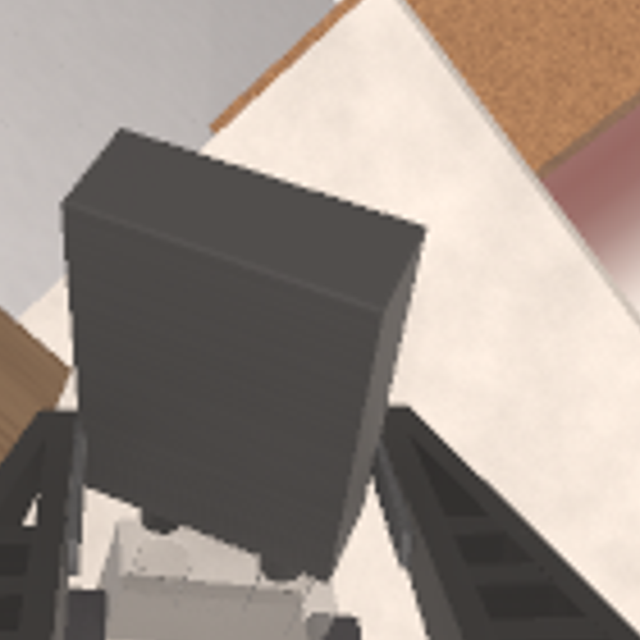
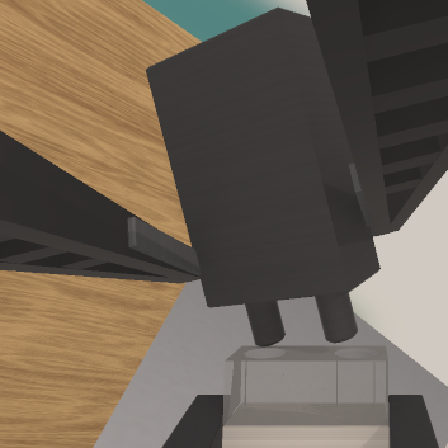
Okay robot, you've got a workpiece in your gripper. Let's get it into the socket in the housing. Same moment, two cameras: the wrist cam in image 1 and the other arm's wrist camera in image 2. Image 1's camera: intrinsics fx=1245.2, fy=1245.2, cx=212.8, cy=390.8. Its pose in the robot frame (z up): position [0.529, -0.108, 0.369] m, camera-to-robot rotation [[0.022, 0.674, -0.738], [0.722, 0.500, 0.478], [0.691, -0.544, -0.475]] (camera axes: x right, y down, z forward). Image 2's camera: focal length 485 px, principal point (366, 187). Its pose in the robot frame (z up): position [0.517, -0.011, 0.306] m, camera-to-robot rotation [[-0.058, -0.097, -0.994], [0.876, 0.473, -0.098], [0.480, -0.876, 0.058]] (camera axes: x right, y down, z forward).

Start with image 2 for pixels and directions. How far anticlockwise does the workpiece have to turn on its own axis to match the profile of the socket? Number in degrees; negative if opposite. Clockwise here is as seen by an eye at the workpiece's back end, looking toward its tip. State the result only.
28

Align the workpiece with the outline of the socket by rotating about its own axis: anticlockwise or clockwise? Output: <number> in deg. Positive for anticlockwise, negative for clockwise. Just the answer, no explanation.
28

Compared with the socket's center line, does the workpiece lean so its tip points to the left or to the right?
right

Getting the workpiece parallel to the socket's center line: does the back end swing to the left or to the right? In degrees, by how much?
15 degrees right

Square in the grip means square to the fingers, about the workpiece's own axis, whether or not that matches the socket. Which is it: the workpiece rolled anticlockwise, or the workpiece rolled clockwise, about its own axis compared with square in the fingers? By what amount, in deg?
27 degrees clockwise

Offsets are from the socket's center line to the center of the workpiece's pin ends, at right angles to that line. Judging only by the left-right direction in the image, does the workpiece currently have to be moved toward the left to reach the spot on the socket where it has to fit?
No

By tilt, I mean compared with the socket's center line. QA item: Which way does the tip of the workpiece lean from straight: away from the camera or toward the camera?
The tip leans 6° away from the camera.

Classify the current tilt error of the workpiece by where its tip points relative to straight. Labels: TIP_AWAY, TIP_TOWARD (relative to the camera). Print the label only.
TIP_AWAY
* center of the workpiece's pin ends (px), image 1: (221, 540)
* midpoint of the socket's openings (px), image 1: (227, 564)
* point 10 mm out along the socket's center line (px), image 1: (248, 515)
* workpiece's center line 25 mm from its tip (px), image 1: (229, 427)
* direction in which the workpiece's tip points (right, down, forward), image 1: [-0.03, 0.63, 0.78]
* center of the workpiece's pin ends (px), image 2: (305, 339)
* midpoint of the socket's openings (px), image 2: (310, 353)
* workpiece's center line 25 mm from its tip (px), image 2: (274, 216)
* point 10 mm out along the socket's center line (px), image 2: (311, 300)
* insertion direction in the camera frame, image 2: [0.00, 1.00, -0.10]
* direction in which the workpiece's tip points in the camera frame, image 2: [0.24, 0.97, 0.04]
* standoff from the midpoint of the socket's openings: 2.1 mm
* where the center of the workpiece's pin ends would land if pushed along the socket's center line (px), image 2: (305, 350)
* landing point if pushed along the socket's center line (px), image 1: (217, 550)
